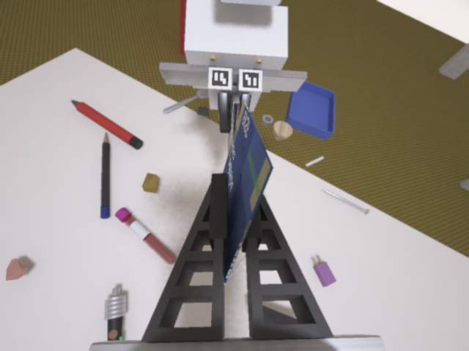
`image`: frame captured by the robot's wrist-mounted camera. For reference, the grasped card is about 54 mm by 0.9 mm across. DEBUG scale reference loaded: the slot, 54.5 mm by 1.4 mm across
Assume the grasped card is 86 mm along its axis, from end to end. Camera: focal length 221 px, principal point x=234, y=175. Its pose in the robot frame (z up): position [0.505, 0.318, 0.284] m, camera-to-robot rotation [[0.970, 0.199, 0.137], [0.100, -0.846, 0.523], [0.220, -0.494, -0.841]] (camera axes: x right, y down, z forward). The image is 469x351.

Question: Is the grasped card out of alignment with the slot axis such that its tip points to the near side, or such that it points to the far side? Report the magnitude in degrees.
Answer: Far side, 6°
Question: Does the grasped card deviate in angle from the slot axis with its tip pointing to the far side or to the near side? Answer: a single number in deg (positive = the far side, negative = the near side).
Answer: 6
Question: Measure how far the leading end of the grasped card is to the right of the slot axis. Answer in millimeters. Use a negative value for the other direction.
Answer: -0.6
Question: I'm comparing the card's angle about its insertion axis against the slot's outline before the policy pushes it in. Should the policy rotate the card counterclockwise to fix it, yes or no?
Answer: Yes.
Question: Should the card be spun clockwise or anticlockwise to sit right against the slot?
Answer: anticlockwise
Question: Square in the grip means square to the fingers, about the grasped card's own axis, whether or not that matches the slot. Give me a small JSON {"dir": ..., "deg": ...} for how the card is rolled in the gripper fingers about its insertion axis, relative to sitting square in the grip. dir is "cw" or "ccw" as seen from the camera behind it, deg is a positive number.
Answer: {"dir": "cw", "deg": 16}
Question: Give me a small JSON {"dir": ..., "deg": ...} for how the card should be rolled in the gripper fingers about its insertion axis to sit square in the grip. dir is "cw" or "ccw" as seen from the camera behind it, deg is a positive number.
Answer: {"dir": "ccw", "deg": 16}
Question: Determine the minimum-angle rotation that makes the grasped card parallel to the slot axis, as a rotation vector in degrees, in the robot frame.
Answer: [6, 1, 1]
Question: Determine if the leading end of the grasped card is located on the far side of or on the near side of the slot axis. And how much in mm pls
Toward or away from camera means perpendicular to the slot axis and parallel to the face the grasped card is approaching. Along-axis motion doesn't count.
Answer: Near side, 7.9 mm
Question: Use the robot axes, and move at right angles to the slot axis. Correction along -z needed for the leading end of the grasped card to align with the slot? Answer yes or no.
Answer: Yes
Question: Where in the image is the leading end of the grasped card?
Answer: x=232, y=140
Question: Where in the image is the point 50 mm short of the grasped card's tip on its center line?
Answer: x=237, y=180
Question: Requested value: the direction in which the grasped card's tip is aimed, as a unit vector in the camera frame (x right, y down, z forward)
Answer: [-0.05, -0.51, 0.86]
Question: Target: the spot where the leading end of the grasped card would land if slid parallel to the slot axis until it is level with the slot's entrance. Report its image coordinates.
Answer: x=231, y=131
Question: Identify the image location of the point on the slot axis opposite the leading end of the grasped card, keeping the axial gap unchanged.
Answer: x=234, y=150
